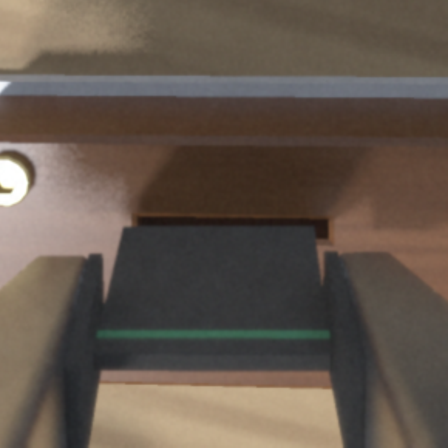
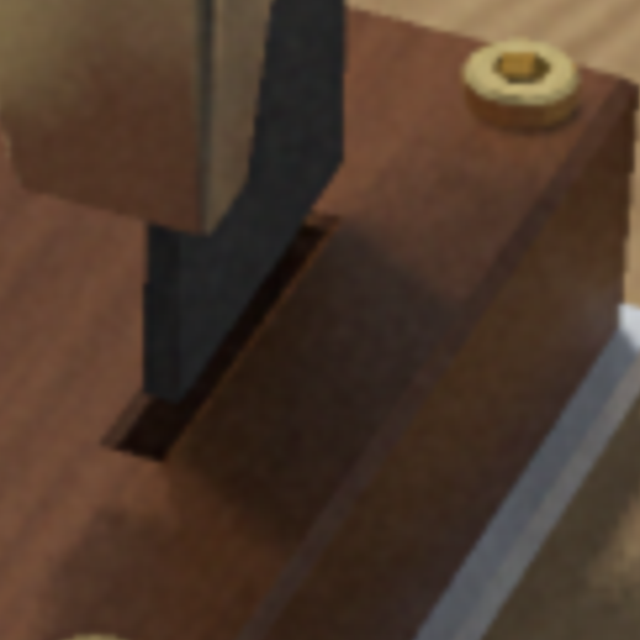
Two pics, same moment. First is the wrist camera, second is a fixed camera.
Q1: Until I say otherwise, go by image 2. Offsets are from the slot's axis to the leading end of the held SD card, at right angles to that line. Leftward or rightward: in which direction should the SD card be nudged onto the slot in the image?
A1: Leftward
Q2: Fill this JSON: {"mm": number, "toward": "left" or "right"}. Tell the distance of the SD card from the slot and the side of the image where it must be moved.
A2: {"mm": 1.1, "toward": "left"}
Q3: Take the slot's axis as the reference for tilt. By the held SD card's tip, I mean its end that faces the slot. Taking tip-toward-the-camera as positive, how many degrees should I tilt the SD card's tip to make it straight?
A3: 1.8 degrees
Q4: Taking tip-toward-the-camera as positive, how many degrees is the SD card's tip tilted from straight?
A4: -1.8 degrees
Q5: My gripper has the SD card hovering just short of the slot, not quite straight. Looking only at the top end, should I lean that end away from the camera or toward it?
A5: Away from the camera.
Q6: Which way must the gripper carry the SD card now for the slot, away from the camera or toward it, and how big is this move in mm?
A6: Toward the camera, 1.4 mm.
